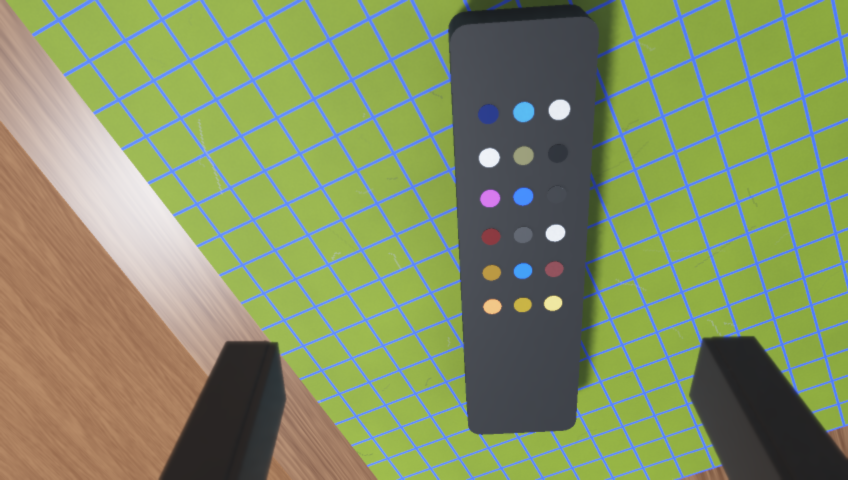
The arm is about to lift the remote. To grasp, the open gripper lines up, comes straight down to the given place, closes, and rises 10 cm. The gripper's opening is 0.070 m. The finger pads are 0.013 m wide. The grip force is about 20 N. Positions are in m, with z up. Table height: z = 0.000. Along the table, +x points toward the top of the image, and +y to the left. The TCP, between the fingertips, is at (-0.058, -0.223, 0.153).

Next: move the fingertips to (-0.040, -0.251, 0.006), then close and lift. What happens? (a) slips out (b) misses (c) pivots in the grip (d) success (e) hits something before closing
d

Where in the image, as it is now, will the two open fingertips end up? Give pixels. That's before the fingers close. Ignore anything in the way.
(436, 42) and (642, 40)

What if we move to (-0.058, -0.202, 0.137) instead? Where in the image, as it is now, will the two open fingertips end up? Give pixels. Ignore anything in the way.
(186, 313) and (553, 309)

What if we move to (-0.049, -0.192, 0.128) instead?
(143, 248) and (501, 244)

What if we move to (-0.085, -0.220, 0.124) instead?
(304, 375) and (613, 372)

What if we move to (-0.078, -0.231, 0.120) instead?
(354, 338) and (664, 336)

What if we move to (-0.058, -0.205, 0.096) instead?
(248, 213) and (538, 210)
